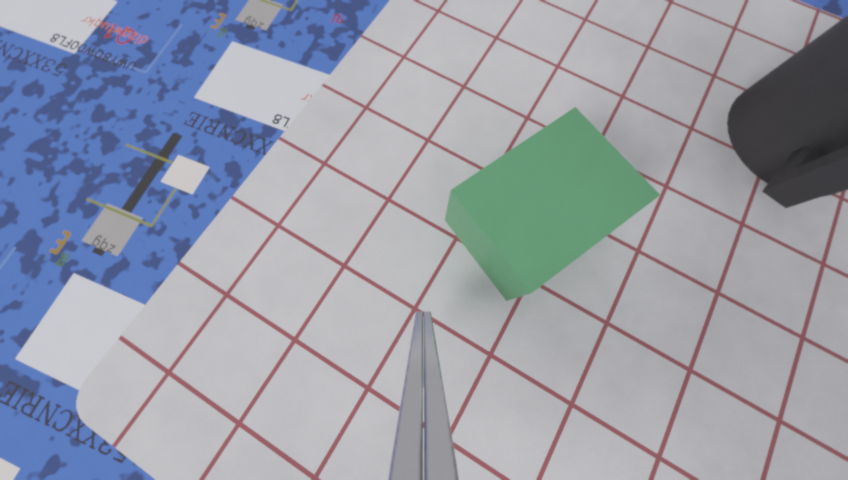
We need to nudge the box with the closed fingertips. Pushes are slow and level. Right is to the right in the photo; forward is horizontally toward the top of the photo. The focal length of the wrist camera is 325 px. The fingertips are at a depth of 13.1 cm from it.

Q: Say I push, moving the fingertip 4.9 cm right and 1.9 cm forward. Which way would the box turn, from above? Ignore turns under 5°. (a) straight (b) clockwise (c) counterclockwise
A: c

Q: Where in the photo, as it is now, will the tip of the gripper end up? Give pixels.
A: (539, 274)

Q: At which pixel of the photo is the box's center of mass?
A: (539, 209)

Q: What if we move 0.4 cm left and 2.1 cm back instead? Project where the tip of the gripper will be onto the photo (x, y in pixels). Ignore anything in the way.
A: (414, 377)

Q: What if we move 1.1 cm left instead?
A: (395, 322)
